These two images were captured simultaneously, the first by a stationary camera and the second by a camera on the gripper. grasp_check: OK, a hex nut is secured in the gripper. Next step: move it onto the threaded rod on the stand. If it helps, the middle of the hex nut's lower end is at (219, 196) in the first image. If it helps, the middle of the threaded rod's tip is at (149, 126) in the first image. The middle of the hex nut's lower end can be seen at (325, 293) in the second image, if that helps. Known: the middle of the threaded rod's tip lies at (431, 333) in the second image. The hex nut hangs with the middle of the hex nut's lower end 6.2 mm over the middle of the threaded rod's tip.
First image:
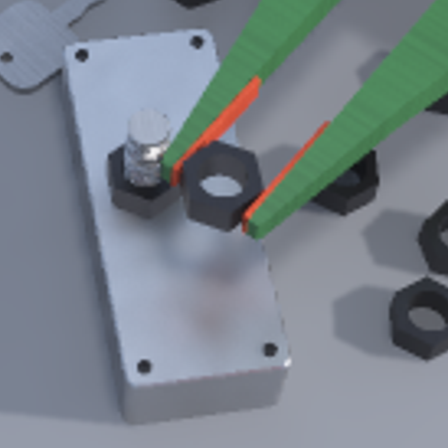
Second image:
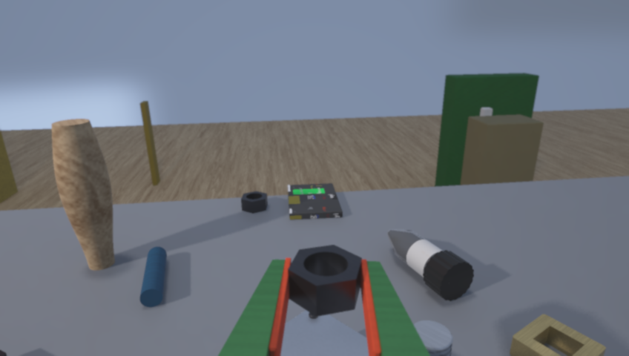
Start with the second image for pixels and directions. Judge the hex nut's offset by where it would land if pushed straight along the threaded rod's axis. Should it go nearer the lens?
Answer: Yes

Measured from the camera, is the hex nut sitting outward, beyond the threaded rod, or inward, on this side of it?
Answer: Outward

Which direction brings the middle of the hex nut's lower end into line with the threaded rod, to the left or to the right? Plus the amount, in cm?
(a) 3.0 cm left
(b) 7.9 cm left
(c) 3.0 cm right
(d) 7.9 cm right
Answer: c

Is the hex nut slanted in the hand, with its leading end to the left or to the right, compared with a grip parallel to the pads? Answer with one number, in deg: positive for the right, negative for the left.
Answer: 0
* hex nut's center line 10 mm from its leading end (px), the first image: (222, 176)
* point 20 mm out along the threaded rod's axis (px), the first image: (154, 84)
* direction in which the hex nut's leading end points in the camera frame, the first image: [-0.04, 0.54, 0.84]
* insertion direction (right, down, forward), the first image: [-0.05, 0.53, 0.85]
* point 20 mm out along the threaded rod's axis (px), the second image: (437, 271)
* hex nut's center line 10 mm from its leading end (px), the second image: (325, 263)
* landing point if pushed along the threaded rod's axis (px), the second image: (325, 310)
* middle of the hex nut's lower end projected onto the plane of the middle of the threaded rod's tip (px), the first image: (217, 208)
